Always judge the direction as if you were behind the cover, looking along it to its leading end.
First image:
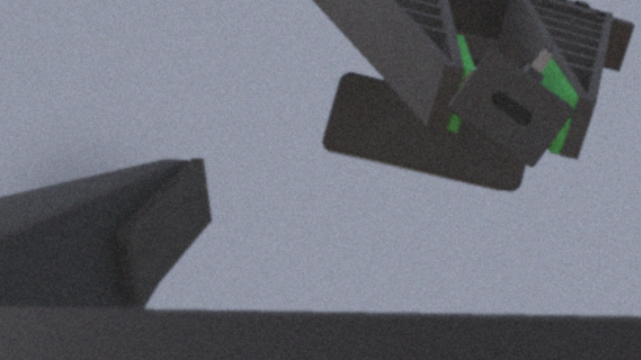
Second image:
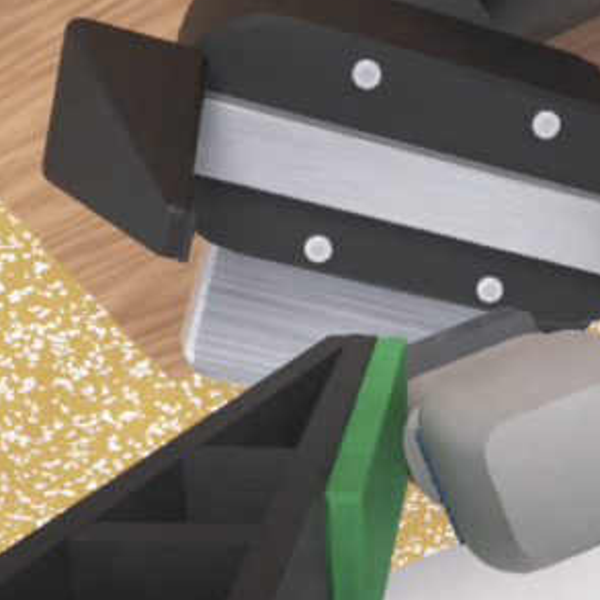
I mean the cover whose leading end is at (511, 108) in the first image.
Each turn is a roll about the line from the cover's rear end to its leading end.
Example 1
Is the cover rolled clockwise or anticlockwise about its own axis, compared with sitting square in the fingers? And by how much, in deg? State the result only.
22° anticlockwise

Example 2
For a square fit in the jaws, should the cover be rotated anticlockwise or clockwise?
Clockwise
